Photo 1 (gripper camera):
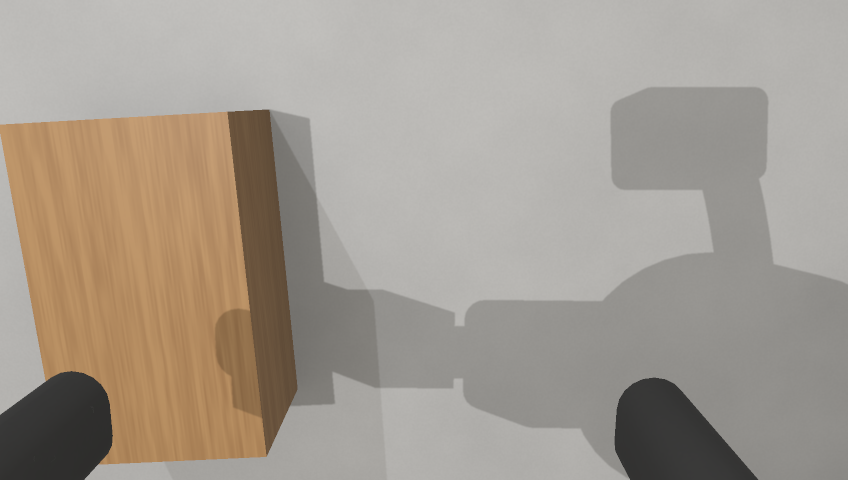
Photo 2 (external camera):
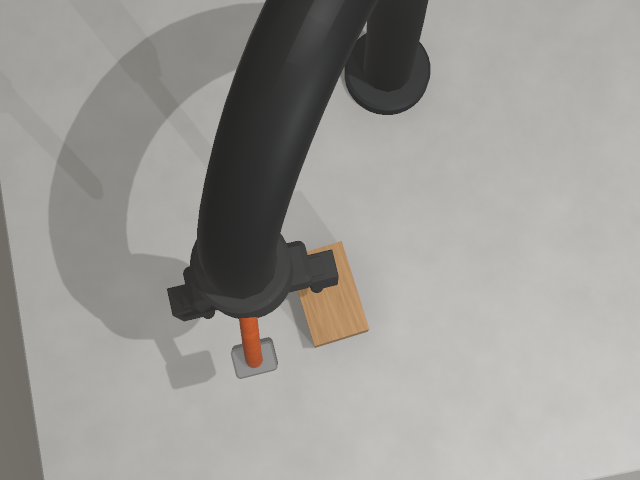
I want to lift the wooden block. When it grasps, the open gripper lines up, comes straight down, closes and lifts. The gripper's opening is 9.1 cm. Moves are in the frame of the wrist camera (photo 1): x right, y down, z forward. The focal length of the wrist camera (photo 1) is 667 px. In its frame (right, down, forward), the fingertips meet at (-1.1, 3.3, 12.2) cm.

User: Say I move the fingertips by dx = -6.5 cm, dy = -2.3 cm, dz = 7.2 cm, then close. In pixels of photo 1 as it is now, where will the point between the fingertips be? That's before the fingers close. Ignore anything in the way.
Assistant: (163, 272)

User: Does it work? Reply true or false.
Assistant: true

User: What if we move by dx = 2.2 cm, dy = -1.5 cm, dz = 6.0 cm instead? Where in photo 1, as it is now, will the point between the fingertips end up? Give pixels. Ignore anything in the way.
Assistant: (465, 305)

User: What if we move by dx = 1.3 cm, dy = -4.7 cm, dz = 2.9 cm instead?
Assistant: (430, 177)

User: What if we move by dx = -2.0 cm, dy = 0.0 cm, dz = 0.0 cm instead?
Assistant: (252, 417)
